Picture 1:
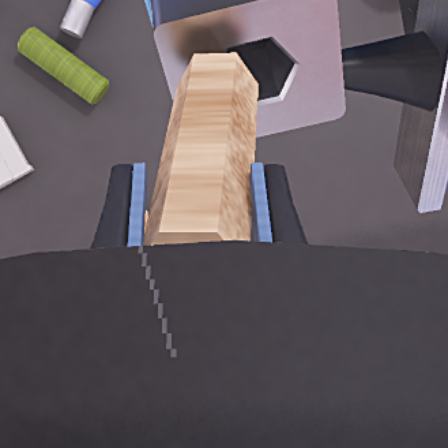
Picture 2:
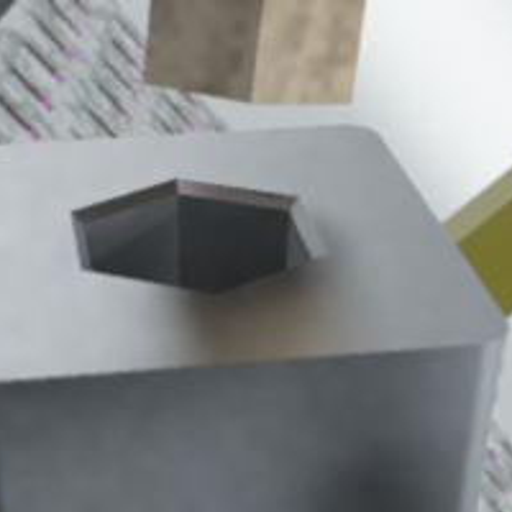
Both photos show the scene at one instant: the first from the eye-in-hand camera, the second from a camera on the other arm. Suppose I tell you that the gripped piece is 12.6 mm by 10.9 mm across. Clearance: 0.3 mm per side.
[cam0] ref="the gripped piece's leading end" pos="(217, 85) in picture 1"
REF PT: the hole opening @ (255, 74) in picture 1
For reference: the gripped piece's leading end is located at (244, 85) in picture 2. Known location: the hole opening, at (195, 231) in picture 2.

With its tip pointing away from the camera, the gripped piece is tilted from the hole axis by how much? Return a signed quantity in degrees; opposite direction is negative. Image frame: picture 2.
-10
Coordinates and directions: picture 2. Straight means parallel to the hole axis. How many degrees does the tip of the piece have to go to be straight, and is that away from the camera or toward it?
10°, away from the camera
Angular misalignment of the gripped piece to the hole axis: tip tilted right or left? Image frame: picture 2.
left
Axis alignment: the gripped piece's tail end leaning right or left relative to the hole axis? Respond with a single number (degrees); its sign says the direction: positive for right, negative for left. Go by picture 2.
+6
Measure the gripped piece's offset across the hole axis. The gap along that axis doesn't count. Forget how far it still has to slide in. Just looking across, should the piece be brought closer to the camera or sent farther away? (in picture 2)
closer
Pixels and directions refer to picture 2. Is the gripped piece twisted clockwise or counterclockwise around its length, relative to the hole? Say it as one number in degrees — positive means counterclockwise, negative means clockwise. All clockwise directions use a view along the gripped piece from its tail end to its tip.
-8
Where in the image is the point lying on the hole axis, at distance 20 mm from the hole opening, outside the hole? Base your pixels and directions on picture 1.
(276, 156)
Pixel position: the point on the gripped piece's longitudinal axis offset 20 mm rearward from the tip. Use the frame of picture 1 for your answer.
(206, 162)
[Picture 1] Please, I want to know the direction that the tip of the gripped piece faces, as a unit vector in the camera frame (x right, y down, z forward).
[0.10, -0.64, 0.76]
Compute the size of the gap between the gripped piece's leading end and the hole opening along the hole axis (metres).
0.0053
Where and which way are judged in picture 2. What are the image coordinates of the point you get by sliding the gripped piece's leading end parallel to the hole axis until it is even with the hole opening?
(242, 181)
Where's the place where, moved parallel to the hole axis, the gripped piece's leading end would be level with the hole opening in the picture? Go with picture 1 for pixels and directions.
(213, 65)
